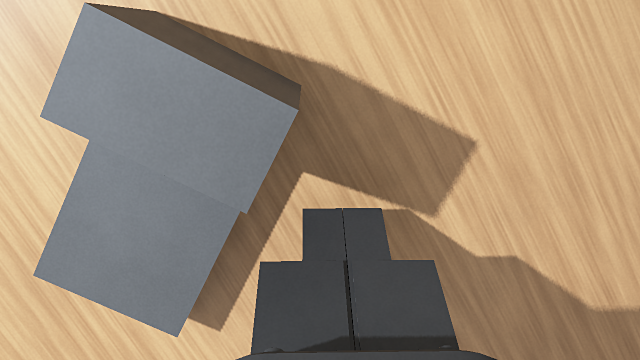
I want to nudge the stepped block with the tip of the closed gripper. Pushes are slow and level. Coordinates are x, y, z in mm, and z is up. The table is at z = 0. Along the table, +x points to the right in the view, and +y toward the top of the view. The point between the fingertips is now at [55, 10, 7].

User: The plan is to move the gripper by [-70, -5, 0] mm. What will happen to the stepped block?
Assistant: It slides, and turns clockwise by about 40° (seen from above).
